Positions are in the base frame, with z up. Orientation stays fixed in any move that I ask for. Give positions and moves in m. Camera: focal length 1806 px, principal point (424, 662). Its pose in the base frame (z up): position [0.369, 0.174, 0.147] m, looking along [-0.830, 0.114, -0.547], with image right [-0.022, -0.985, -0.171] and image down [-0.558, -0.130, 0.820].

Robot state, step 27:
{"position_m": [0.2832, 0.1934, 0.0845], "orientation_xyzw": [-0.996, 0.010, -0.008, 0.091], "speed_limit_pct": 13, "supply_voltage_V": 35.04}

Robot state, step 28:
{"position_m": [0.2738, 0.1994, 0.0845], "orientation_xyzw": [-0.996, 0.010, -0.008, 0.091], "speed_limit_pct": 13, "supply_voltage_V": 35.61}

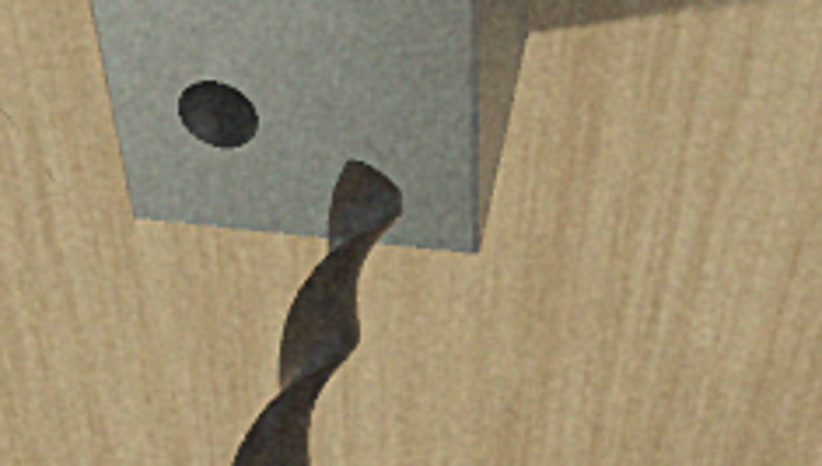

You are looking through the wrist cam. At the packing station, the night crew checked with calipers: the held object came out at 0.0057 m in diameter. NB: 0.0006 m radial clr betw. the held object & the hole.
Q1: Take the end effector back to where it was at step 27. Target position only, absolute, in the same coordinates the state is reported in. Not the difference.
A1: [0.2832, 0.1934, 0.0845]

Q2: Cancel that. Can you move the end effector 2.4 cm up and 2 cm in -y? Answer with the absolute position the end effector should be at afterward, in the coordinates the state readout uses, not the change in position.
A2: [0.2738, 0.1794, 0.1085]

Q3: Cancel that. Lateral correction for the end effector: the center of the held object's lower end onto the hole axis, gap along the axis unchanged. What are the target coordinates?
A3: [0.2708, 0.2146, 0.0845]
